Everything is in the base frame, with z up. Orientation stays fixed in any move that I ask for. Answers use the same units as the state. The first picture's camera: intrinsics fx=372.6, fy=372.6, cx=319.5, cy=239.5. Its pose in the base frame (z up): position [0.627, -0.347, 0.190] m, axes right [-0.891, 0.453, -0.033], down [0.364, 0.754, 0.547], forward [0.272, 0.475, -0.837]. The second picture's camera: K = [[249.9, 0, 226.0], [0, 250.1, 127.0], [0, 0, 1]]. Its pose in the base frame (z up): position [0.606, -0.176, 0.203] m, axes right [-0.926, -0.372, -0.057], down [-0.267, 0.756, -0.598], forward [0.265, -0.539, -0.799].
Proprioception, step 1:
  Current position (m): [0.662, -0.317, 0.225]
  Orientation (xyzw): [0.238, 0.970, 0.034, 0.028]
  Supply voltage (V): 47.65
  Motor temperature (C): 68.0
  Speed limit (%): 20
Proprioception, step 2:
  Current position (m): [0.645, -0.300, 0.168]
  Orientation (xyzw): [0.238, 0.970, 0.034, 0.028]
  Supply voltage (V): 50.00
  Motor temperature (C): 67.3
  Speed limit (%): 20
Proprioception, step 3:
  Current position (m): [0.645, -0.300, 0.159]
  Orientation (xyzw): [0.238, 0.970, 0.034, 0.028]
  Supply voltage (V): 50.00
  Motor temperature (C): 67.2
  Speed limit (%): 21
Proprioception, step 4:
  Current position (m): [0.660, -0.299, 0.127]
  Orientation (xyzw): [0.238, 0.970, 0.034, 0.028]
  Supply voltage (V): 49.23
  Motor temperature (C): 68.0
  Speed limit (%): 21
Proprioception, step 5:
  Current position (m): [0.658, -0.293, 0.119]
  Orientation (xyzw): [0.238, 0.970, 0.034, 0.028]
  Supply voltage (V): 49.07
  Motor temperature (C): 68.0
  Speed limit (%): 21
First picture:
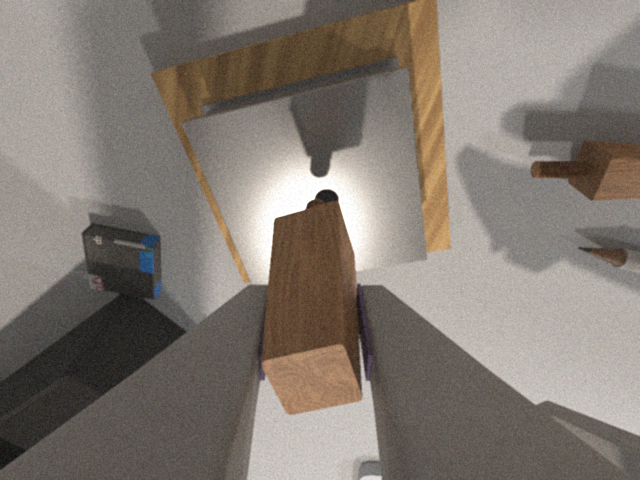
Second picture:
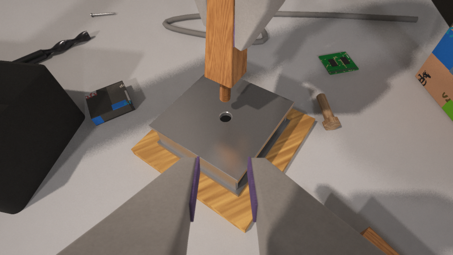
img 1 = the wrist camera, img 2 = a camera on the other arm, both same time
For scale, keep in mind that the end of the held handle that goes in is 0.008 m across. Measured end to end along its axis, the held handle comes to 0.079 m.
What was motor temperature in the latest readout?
68.0 C
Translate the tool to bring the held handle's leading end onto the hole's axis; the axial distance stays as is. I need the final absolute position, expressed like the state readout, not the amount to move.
[0.656, -0.288, 0.119]
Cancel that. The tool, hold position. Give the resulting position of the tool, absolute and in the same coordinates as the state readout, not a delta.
[0.658, -0.293, 0.119]
